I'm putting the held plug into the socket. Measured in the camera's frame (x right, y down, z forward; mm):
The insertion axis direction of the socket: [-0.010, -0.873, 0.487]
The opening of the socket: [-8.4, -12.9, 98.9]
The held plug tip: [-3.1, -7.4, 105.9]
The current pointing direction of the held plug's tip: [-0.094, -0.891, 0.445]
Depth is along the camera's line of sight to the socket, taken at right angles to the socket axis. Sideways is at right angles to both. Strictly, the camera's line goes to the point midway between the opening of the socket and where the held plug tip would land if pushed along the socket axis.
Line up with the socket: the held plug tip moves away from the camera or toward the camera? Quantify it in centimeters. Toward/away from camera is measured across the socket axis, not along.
0.85 cm toward
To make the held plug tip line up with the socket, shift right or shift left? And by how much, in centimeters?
0.58 cm left
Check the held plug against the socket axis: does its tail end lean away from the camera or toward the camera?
Away
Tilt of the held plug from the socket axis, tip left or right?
Left
